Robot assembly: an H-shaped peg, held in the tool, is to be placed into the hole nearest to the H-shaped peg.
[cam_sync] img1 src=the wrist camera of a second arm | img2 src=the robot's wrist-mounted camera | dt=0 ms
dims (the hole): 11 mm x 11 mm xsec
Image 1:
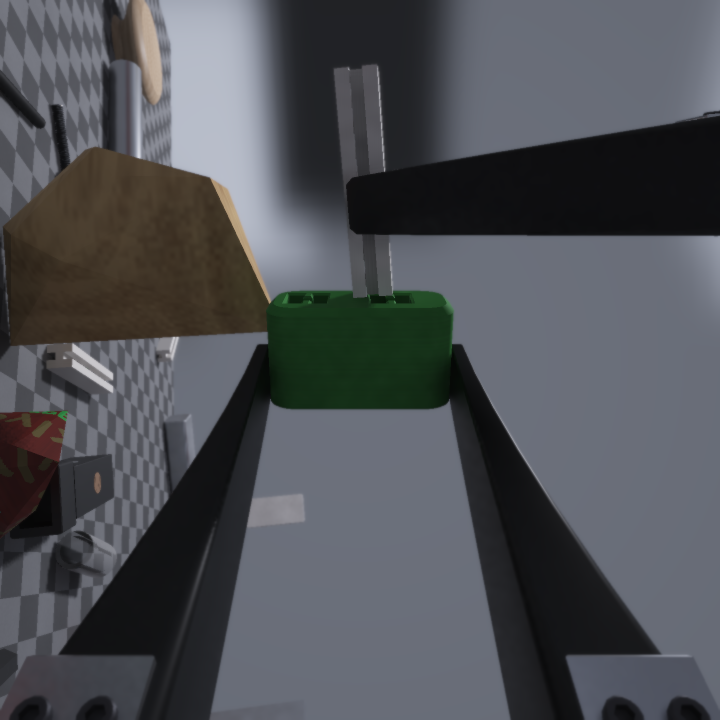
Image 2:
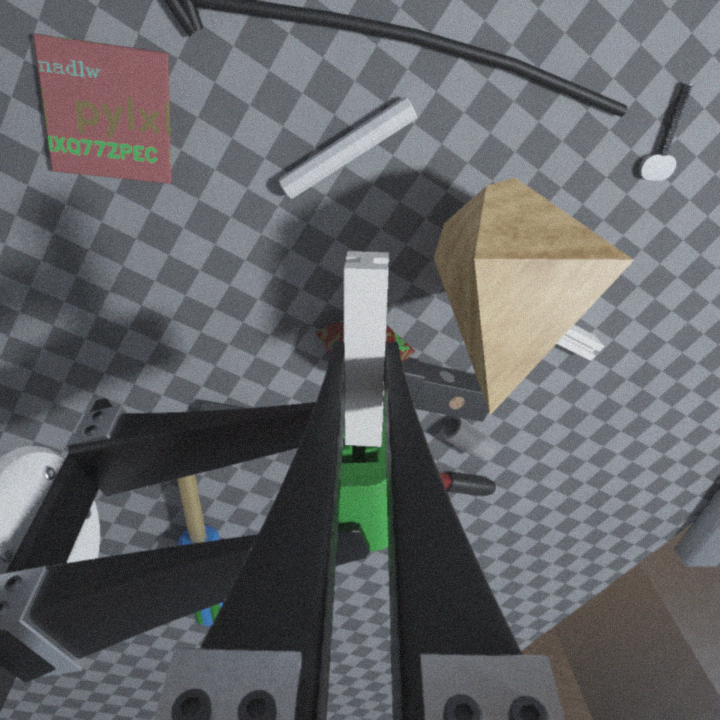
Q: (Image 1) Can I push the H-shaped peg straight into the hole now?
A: Not yet. Swing the H-shaped peg's back end 5° right and 3° toward the camera, pivoting on its leading end. Twist it 4° counterclockwise, as seen from its back end. Move the H-shaped peg 5 mm right and 2 mm toward the camera. Then slide it straight in.
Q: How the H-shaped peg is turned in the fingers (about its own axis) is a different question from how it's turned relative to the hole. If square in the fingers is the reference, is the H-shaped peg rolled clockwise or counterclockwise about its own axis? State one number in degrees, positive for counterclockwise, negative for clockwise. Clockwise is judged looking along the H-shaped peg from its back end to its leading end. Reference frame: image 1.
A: -3
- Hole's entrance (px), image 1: (390, 298)
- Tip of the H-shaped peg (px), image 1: (373, 293)
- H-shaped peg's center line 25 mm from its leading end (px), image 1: (366, 198)
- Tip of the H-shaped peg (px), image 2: (364, 433)
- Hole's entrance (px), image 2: (358, 447)
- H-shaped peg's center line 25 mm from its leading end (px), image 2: (365, 364)
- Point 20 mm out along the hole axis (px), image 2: (354, 396)
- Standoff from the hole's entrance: 1 mm
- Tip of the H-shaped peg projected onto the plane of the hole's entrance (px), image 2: (364, 436)
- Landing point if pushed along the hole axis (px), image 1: (373, 296)
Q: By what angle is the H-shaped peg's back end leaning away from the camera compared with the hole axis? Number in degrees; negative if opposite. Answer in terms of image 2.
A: 4
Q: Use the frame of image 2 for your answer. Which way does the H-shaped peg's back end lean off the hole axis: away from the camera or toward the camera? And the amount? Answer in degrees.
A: 4° away
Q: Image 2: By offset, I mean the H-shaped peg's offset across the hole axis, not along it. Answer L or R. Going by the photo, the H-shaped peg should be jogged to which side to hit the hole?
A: L
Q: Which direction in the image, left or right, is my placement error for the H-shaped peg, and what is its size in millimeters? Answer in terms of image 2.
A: Right, 2 mm
